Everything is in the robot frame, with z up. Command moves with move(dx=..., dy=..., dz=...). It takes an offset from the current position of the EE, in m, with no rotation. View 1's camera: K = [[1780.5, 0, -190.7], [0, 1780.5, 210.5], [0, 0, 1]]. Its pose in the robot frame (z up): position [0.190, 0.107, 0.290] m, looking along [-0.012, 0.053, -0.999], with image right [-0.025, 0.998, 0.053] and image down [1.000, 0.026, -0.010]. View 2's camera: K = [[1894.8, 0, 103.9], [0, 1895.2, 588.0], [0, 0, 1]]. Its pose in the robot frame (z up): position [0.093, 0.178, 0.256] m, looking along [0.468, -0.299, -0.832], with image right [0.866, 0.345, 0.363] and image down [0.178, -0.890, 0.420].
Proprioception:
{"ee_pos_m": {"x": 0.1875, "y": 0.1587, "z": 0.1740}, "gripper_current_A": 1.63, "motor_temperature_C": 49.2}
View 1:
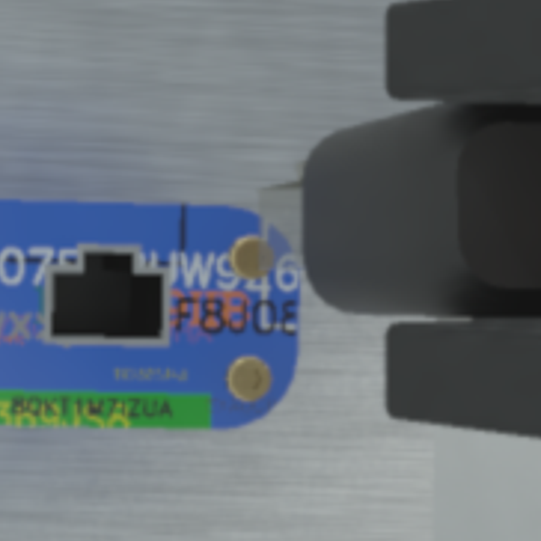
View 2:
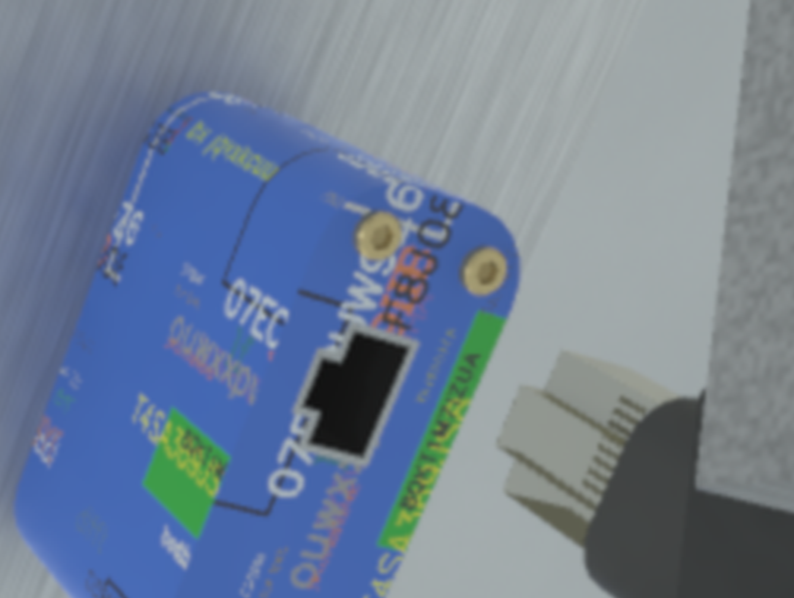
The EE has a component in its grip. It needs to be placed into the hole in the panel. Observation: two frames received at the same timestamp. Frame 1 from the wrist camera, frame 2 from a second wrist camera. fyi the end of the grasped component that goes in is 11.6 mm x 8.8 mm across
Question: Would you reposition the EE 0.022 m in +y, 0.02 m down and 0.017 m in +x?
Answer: move(dx=0.0170, dy=0.0220, dz=-0.0200)
